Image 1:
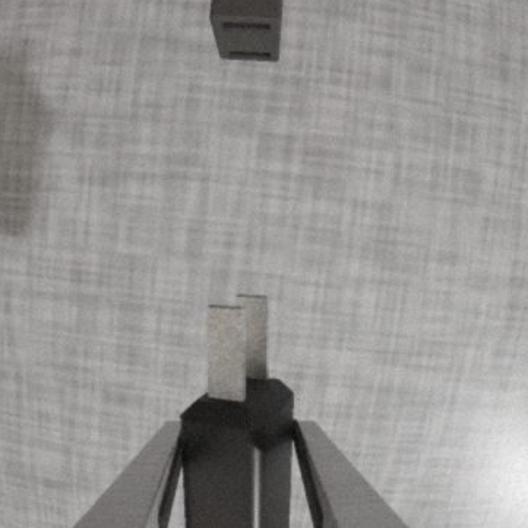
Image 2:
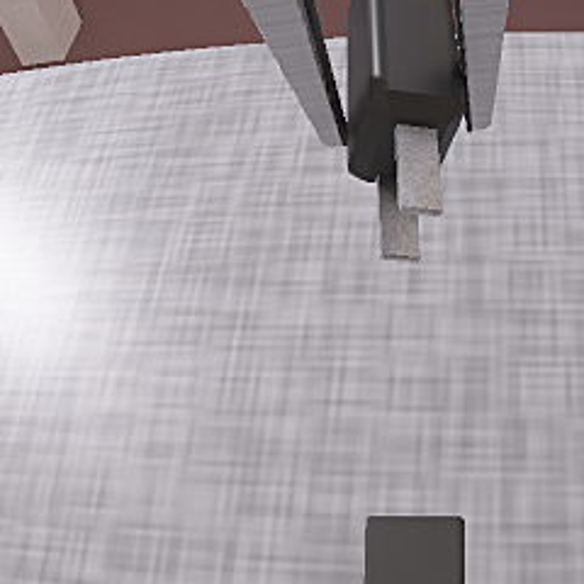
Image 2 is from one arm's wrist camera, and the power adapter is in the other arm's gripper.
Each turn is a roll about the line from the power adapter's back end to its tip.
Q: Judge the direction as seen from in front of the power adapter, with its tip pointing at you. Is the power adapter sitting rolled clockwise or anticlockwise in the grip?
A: Clockwise
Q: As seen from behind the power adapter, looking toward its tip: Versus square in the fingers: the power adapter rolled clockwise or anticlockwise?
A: Anticlockwise
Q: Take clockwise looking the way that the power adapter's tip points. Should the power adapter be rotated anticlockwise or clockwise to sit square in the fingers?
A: Clockwise
